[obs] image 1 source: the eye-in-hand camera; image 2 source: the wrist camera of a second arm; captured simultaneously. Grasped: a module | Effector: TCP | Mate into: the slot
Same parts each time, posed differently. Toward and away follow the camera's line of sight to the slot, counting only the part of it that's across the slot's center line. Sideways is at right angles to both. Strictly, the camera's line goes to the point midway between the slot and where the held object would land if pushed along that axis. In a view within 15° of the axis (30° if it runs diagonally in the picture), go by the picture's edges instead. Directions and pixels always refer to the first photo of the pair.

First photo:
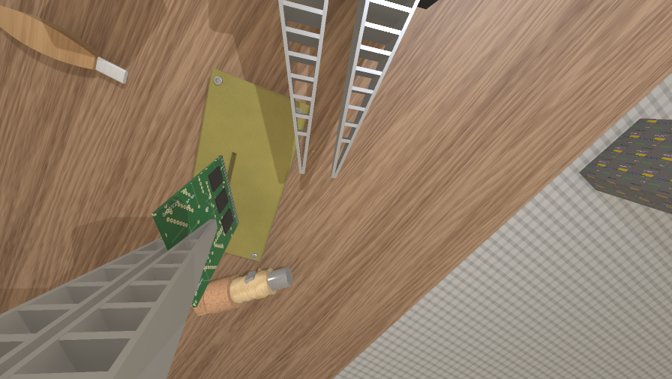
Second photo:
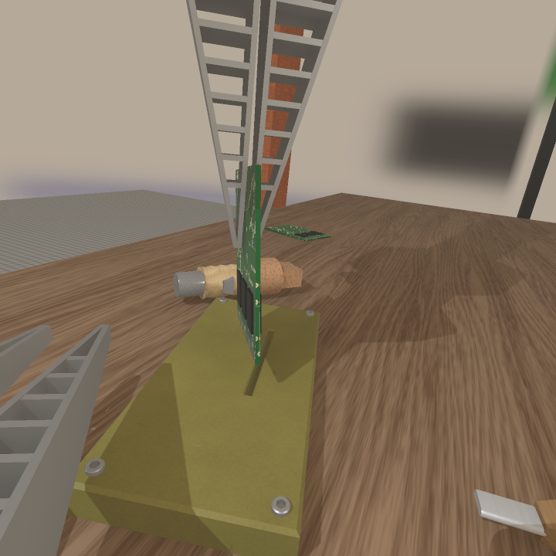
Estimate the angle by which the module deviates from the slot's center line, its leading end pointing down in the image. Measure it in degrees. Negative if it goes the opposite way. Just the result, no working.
-6

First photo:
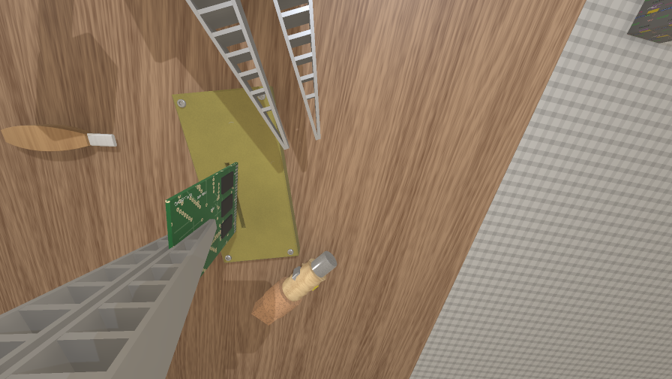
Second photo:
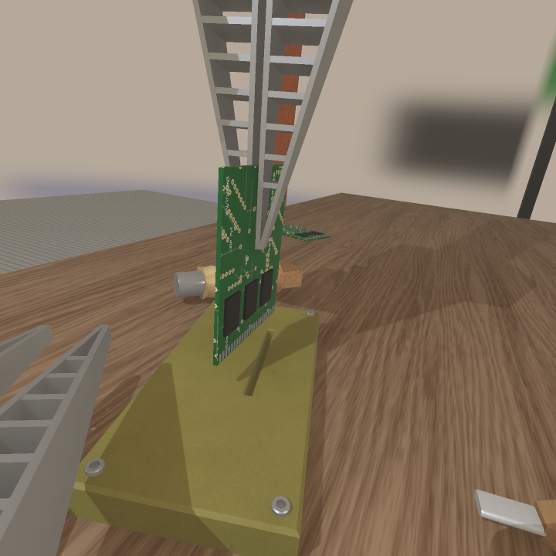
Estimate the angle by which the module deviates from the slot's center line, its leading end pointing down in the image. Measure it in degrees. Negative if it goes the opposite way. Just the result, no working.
1

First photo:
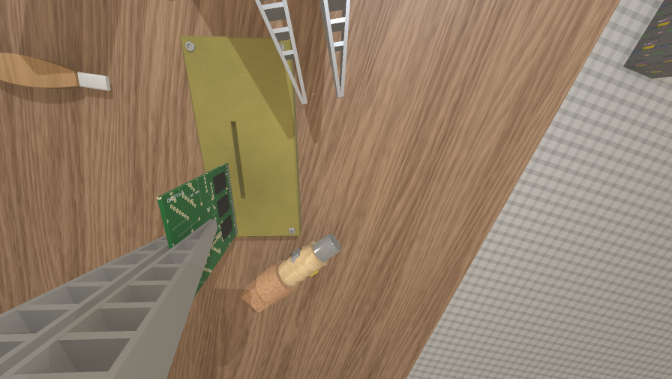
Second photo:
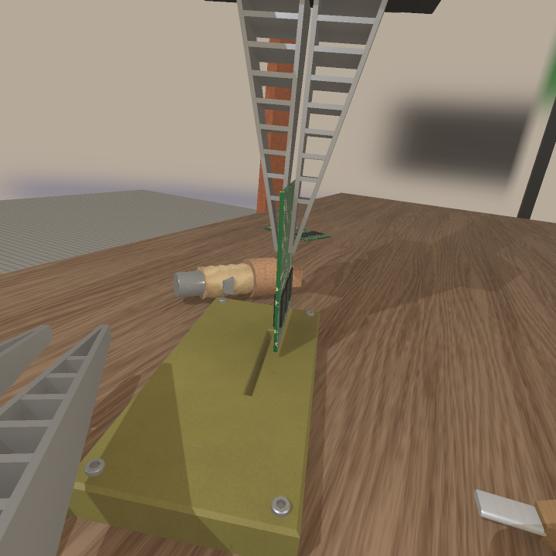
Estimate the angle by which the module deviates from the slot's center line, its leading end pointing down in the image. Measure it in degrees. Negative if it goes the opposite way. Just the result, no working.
1

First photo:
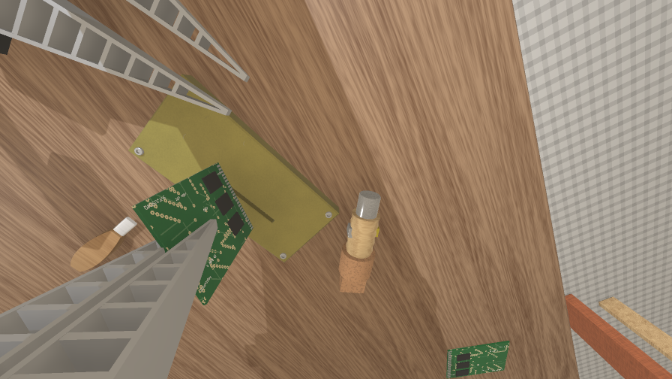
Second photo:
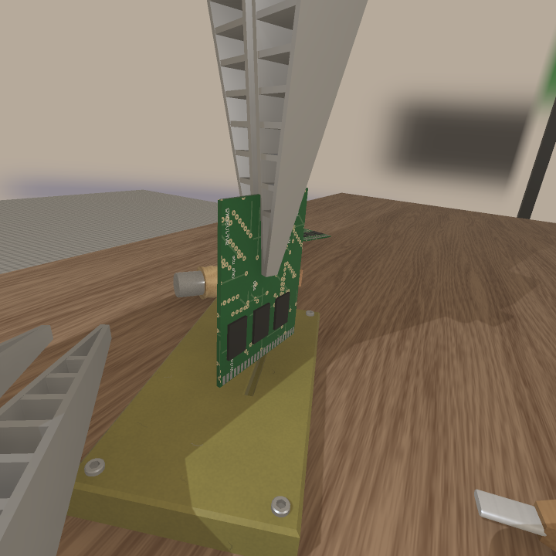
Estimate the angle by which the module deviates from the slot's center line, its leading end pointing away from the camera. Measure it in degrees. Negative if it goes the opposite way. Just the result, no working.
1

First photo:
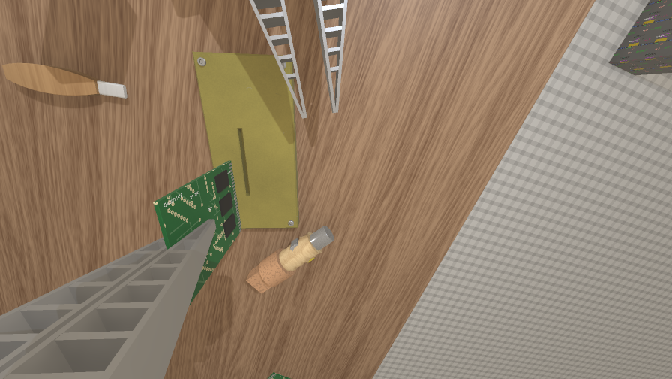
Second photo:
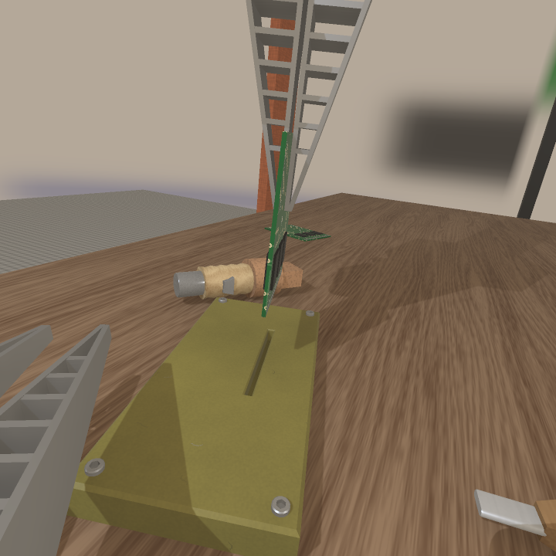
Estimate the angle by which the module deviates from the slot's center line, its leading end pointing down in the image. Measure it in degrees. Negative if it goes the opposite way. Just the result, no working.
2
